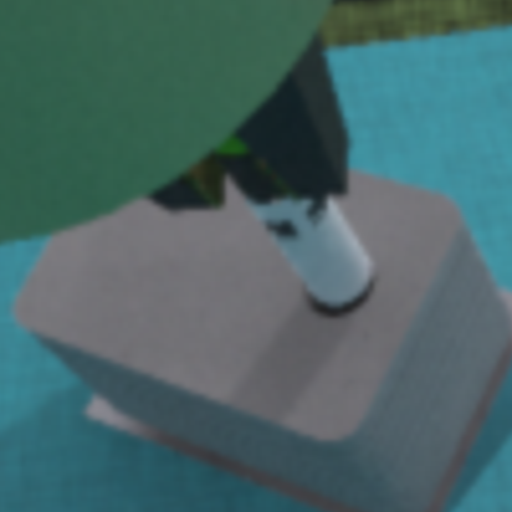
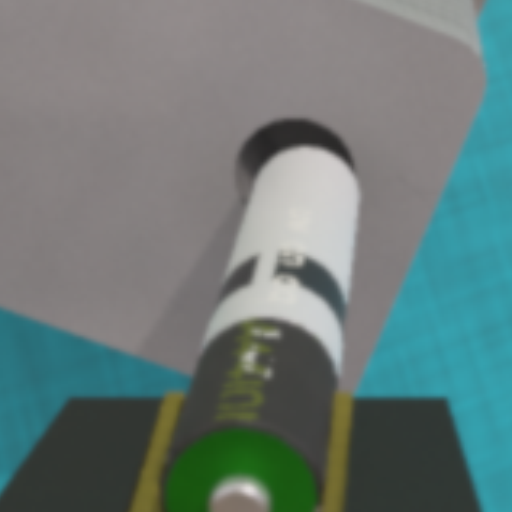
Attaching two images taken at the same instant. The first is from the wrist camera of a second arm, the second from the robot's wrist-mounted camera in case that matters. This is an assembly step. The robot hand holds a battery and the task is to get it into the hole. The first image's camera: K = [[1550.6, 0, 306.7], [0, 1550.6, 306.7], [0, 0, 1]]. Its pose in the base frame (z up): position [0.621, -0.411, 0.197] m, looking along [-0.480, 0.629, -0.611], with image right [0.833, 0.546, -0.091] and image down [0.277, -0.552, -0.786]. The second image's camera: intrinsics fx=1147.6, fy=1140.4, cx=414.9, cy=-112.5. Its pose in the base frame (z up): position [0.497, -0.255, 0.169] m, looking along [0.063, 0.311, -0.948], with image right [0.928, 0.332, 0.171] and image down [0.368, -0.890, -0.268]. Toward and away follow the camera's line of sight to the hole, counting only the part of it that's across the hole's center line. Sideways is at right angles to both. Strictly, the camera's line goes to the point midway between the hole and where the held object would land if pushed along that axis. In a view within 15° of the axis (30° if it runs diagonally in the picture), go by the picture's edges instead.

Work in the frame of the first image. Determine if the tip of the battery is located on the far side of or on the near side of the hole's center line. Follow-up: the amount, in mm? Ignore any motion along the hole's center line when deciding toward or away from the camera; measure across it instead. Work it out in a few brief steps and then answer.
The first image: tip at x=340, y=275, hole at x=338, y=282
The second image: tip at x=306, y=195, hole at x=294, y=175
Let g be the gap along the axis, d the offset away from the first image's camera, and s the offset to the right in the first image
s ≈ 0.9 mm
In the first image it looks 0.6 mm out along the axis: 0.56 g + 0.83 d = 0.6
In the second image it looks 1.6 mm out along the axis: 0.42 g - 0.6 d - 0.69 s = 1.6
Solving: g = 3.2 mm, d = -1.4 mm
Answer: 1.4 mm to the near side

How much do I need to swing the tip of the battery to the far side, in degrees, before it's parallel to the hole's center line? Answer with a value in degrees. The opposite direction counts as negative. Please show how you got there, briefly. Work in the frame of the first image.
If it were straight, the battery would be seen about 34° from end-on
It's seen about 34° from end-on
Its back end leans 34 - 34 = 0°
Answer: 0

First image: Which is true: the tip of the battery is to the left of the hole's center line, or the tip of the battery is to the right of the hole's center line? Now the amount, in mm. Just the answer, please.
0.9 mm right
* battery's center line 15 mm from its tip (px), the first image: x=309, y=229
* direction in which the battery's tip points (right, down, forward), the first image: [0.33, 0.45, 0.83]
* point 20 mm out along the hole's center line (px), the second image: x=270, y=271
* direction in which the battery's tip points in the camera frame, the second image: [0.00, -0.17, 0.99]
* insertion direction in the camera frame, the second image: [0.00, -0.17, 0.99]
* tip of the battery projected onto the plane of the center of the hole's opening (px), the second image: x=309, y=181
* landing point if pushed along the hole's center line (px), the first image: x=346, y=285

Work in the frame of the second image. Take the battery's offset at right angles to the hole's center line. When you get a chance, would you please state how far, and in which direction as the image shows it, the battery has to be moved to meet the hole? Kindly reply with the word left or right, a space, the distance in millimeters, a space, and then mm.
left 1.6 mm

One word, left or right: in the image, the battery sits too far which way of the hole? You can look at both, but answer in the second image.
right
